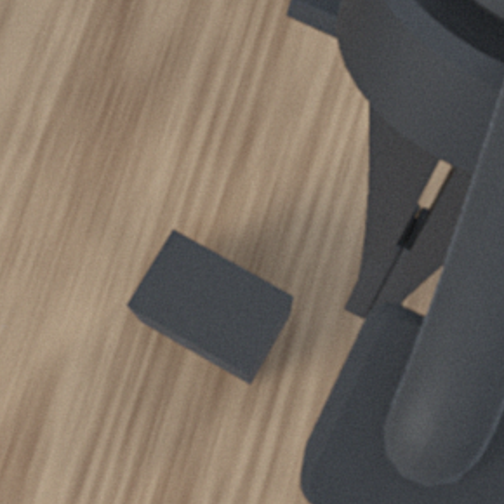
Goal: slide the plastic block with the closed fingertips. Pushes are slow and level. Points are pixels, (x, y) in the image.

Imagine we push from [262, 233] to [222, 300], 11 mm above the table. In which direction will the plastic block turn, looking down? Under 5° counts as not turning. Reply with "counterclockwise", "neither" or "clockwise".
neither

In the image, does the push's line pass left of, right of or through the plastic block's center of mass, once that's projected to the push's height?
Through it

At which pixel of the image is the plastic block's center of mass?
[213, 310]

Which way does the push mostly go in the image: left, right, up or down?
down
